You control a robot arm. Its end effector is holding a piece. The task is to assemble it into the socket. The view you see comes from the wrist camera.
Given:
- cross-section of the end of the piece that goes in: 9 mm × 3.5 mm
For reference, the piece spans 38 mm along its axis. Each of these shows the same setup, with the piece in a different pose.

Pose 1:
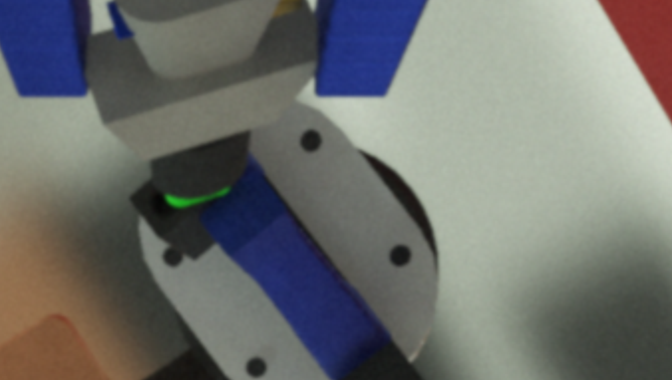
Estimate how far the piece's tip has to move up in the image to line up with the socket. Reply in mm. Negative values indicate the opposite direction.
2.9

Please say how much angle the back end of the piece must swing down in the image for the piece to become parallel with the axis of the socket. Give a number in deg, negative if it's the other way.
20

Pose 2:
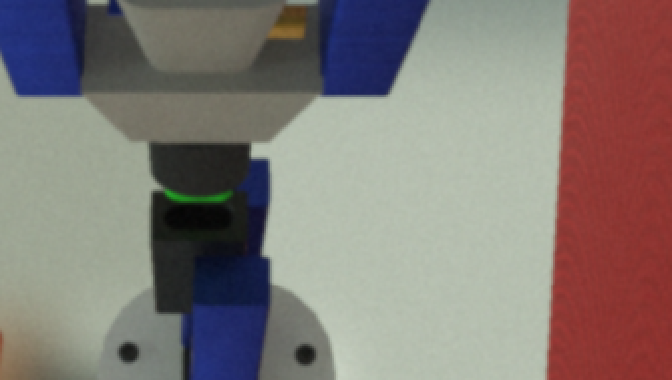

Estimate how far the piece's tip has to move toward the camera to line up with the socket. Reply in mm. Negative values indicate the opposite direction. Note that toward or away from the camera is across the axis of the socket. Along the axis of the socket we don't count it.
0.0

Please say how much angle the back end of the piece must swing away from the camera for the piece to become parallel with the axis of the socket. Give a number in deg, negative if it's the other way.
0

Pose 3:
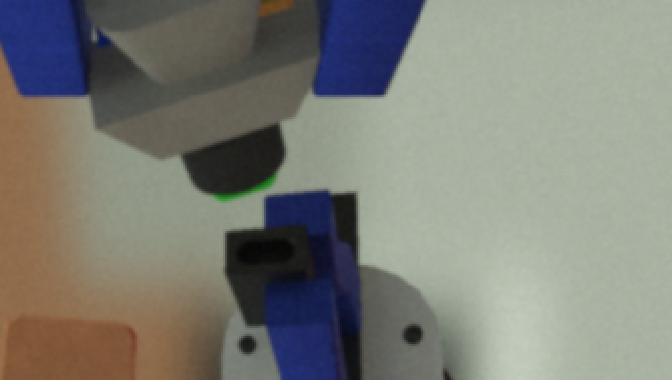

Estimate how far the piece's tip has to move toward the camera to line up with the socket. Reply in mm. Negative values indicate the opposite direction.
-4.3

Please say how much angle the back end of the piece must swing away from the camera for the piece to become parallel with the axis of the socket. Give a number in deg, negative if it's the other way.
-3

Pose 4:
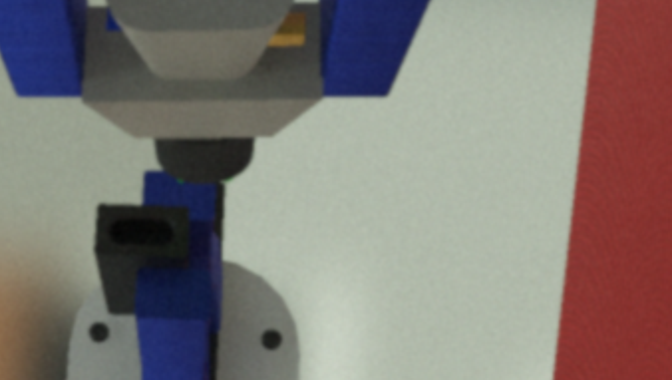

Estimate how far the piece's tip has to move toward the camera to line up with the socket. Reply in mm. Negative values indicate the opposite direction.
2.8

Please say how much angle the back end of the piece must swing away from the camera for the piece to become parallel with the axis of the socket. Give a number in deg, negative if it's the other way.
3

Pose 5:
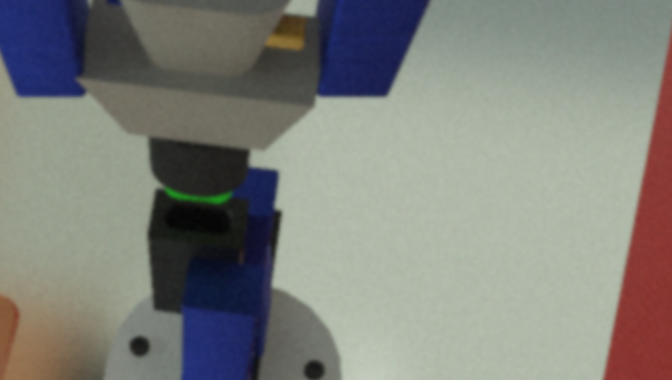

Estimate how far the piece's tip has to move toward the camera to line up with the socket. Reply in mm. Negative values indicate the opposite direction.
0.0

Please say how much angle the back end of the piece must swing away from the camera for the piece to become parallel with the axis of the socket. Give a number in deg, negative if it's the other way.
0

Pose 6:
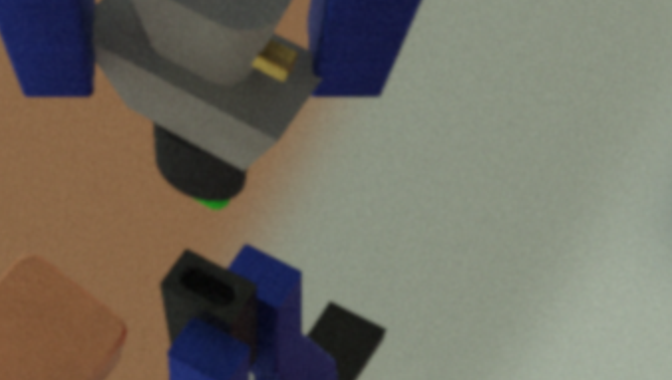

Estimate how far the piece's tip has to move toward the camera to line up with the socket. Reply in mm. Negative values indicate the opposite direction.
0.1

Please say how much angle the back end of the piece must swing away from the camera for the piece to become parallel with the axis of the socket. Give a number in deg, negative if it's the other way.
6

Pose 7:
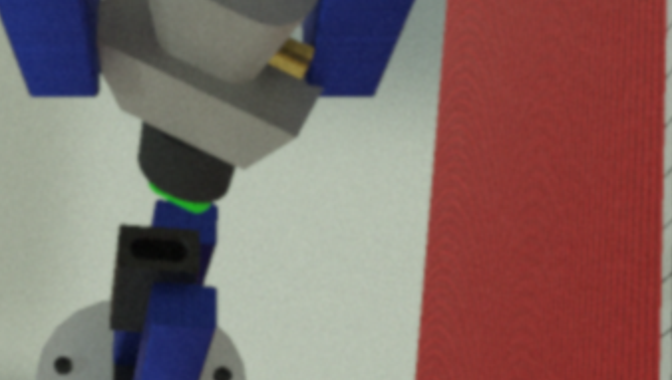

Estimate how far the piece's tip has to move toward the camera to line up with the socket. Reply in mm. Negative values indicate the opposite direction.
-8.3

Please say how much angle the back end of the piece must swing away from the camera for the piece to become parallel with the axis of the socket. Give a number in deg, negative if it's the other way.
0

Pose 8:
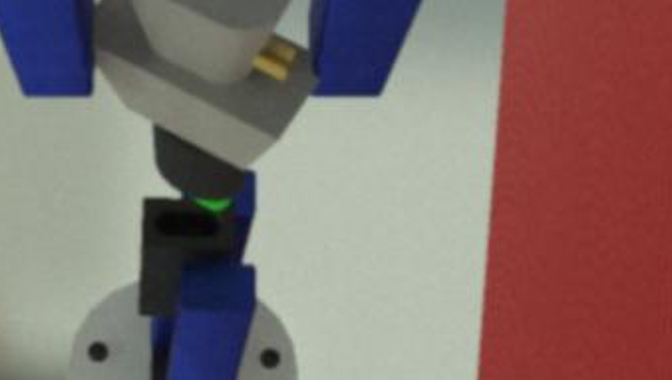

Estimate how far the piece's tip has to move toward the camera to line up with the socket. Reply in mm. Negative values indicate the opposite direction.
-1.5
